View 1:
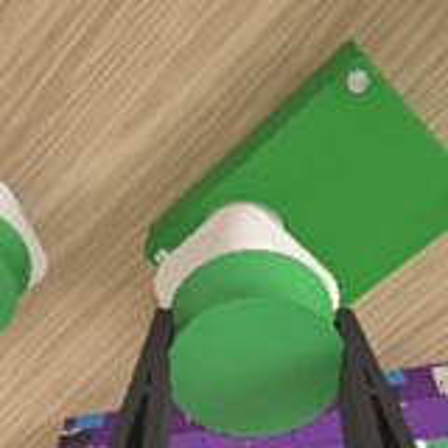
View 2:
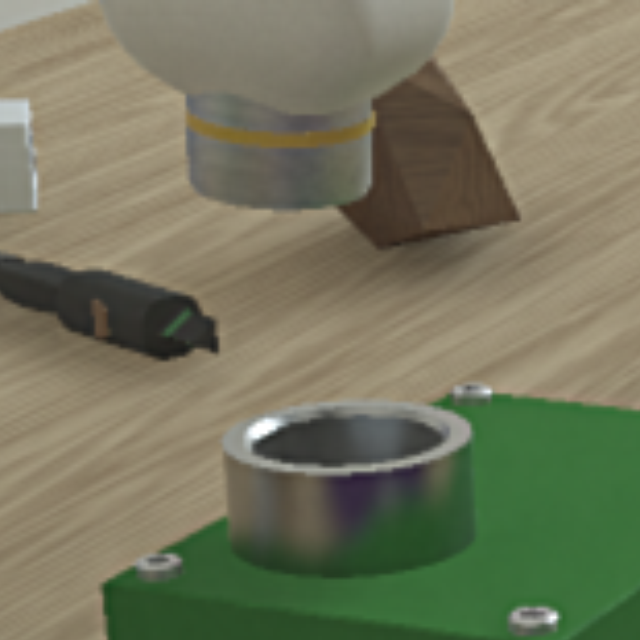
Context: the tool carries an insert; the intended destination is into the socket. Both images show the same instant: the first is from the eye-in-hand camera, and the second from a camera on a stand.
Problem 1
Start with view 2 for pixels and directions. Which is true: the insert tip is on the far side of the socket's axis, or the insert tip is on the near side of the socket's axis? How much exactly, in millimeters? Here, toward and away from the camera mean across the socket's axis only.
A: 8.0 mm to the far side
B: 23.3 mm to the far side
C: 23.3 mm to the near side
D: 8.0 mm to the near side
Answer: B
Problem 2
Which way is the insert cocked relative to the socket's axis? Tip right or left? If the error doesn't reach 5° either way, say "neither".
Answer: neither
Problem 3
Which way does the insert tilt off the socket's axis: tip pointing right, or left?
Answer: left
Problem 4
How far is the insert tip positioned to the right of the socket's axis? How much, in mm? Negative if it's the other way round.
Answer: -6.6
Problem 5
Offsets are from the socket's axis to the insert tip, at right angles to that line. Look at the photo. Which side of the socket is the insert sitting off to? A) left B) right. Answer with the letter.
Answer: A
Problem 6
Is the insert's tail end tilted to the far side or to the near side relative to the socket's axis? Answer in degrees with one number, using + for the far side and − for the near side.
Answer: -3
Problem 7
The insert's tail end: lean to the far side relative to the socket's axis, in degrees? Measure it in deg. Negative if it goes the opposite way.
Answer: -3
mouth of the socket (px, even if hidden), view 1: [243, 265]
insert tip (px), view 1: [241, 238]
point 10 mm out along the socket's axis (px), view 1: [244, 280]
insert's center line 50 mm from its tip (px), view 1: [254, 350]
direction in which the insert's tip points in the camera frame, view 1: [-0.04, -0.61, 0.79]
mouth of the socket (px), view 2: [347, 435]
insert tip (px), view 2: [279, 186]
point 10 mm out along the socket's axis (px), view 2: [342, 362]
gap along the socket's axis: 28.6 mm
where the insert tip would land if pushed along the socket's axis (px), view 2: [294, 389]
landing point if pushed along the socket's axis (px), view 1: [241, 197]
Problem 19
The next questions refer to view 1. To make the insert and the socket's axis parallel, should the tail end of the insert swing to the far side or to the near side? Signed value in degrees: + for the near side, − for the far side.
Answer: 4
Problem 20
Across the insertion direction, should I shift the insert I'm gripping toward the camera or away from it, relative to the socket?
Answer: I should shift it away from the camera.
